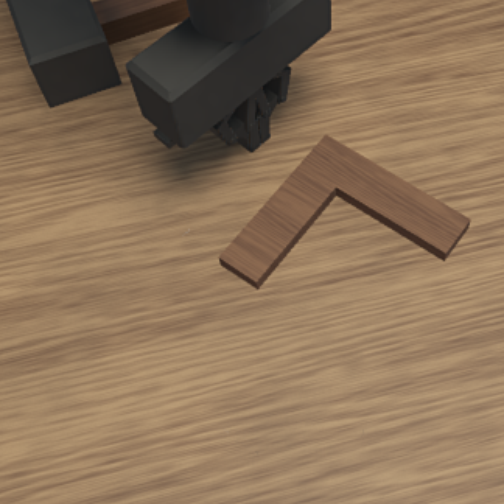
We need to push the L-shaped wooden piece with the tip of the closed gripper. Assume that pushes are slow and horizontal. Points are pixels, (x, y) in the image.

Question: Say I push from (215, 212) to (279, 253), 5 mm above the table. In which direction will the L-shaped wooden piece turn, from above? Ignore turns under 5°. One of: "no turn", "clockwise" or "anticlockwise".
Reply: anticlockwise

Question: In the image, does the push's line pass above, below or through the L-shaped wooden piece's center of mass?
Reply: Below it

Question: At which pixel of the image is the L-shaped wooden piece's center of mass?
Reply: (339, 208)

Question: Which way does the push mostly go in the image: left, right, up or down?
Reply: right
